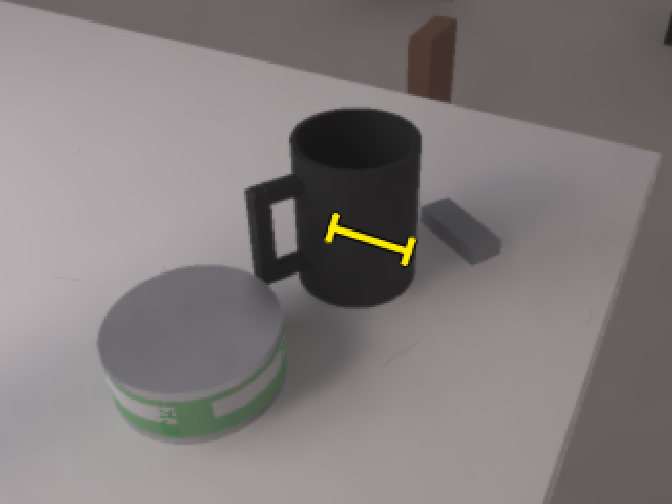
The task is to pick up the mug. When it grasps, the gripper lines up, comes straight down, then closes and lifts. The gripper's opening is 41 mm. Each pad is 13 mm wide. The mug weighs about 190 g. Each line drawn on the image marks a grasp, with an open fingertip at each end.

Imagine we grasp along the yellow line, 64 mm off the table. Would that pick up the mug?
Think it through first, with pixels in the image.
Open fingertips: (332, 227) and (408, 251)
Way in: clear.
Between the pads: nothing. They close 5 mm to the side of it.
Answer: No
